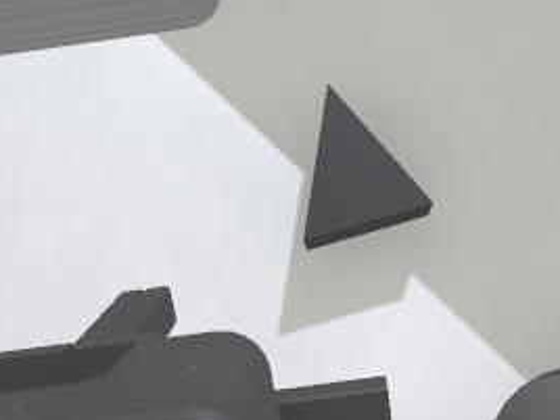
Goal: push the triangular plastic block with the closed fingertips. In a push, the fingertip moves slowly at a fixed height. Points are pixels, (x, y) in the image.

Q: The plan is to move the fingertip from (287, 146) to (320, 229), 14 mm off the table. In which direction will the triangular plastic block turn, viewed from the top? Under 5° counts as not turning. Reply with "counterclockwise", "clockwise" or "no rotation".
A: counterclockwise
